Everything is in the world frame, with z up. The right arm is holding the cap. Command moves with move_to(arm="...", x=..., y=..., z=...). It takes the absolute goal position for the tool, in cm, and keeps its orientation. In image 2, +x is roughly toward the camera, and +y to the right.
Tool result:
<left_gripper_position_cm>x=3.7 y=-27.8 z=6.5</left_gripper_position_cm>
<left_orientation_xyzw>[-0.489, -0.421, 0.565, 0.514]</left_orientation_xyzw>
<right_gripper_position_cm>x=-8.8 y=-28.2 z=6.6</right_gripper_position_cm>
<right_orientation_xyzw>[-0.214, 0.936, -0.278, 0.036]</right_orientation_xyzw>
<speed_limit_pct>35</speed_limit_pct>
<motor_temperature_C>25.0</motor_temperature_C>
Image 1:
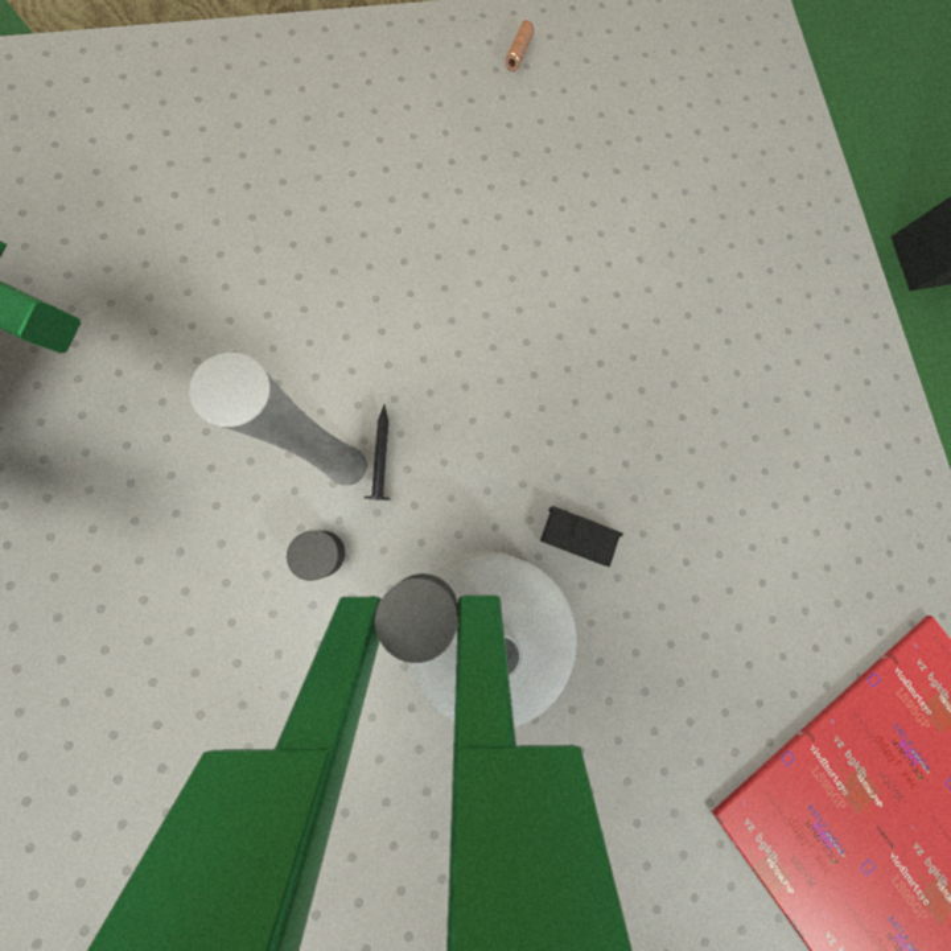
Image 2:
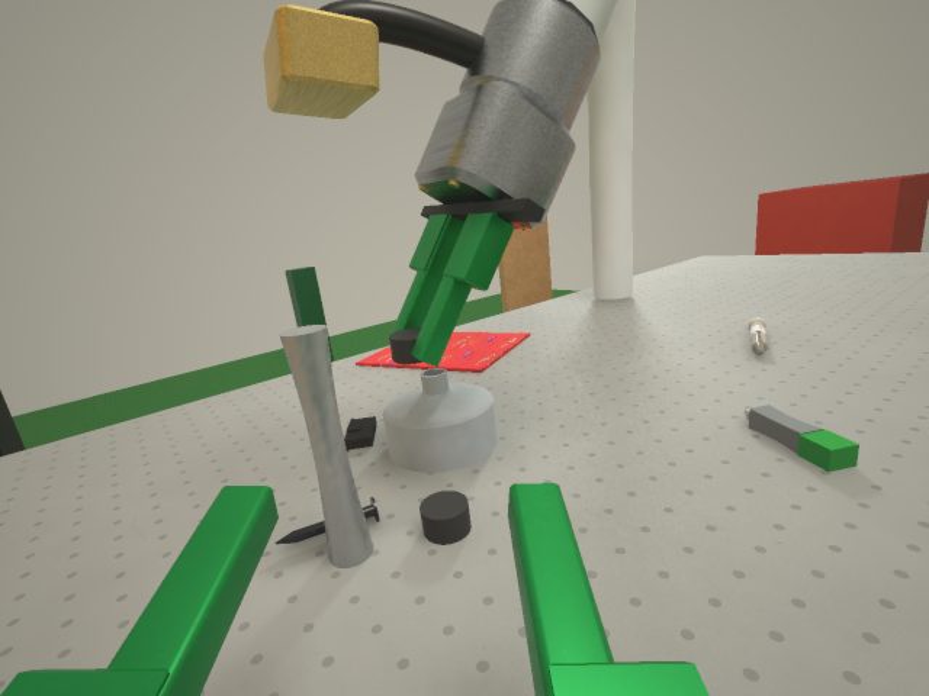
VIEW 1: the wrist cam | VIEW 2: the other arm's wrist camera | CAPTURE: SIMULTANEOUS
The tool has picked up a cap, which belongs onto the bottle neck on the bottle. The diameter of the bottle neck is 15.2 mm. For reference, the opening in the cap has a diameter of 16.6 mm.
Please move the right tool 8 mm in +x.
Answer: move_to(arm="right", x=-8.0, y=-28.2, z=6.6)
